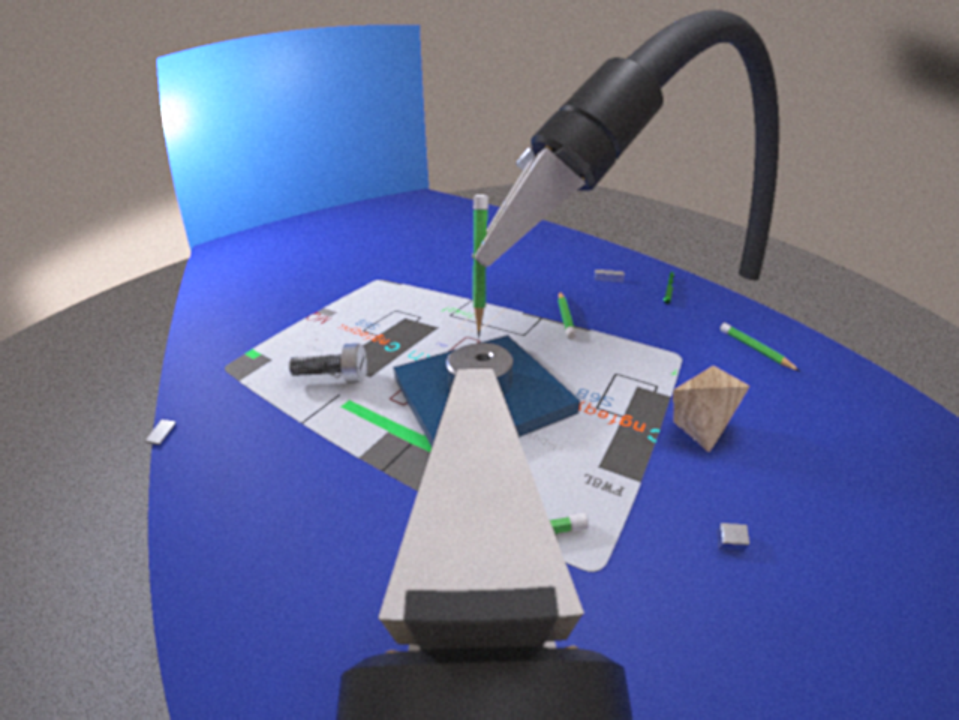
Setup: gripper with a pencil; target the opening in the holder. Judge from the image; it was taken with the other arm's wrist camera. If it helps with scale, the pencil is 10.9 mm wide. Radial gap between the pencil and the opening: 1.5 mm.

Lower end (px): (478, 337)
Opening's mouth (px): (483, 356)
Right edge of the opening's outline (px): (491, 355)
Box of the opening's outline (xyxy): [474, 351, 491, 360]
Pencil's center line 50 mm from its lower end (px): (479, 276)
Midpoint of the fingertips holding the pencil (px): (478, 262)
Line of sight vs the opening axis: 57.2°
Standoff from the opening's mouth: 17 mm
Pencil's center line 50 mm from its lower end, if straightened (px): (476, 281)
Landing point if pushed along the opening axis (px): (479, 355)
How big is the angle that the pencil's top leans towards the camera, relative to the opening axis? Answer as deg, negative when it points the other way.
-18.5
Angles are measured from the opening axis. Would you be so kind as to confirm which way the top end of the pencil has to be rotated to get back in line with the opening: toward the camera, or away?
Toward
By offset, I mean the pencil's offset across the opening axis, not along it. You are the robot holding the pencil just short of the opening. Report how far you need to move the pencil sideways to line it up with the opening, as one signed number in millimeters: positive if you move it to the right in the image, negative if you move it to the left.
+3 mm
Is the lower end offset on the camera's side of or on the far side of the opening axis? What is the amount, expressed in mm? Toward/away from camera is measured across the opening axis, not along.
Hard to tell from this view: somewhere between 1 mm to the camera's side and 9 mm to the far side. I'd look again from closer, or from another side.
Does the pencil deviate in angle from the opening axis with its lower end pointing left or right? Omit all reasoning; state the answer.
Left
